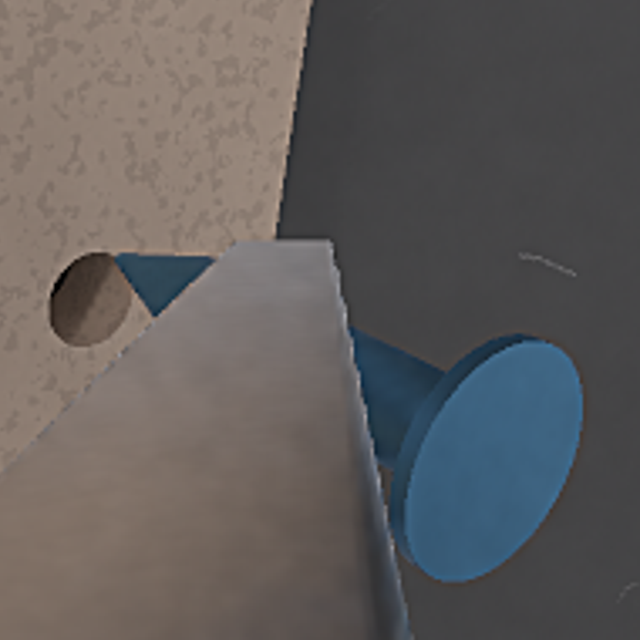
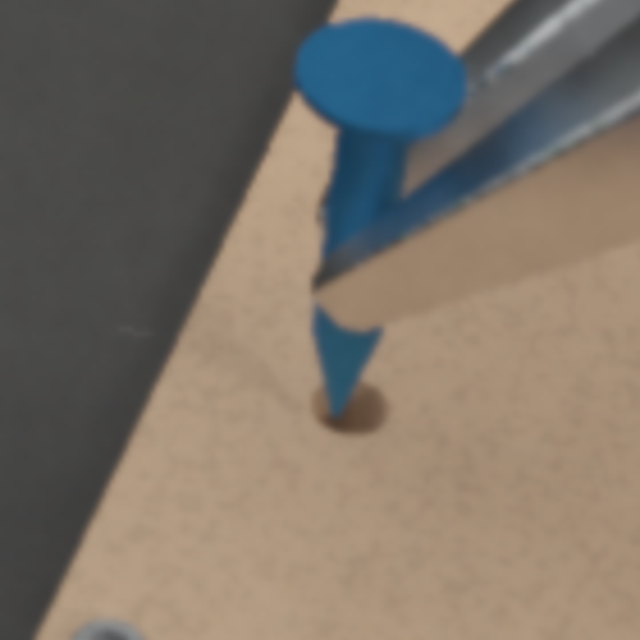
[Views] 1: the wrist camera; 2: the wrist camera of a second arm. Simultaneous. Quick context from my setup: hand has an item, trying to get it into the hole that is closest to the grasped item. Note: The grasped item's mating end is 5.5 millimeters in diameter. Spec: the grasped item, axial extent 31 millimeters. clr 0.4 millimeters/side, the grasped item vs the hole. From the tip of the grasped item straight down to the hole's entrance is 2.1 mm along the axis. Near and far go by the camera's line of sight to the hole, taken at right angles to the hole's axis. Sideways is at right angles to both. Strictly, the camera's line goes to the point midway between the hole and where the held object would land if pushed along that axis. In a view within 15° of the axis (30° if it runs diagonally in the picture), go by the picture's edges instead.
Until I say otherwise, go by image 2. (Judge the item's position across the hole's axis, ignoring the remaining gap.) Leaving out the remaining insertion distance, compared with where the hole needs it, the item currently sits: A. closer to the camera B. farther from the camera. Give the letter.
A
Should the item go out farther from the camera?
Yes
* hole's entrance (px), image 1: (91, 300)
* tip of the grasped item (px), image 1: (120, 259)
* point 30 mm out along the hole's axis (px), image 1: (428, 501)
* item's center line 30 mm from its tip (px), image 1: (478, 453)
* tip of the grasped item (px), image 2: (335, 413)
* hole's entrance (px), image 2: (349, 406)
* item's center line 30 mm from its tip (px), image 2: (379, 88)
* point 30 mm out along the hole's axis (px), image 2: (395, 86)
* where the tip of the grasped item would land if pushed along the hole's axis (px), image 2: (332, 433)
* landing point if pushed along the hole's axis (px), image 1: (102, 249)
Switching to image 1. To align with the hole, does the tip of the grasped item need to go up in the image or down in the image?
down
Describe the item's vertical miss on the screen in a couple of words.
Too far up
